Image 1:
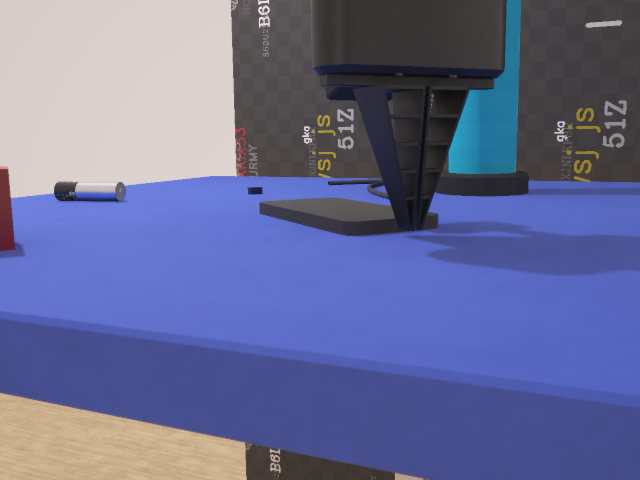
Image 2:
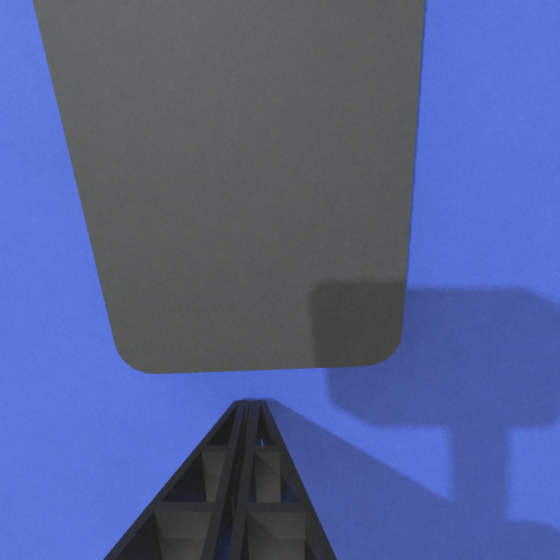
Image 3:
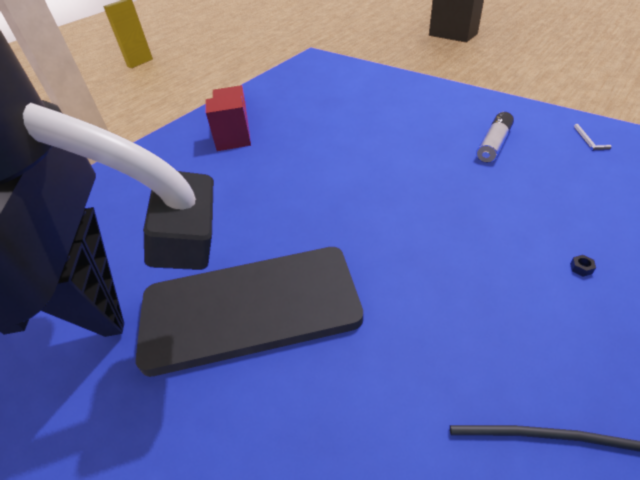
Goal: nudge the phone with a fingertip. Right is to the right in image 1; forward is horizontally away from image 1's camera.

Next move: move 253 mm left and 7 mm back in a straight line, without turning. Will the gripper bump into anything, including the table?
Yes
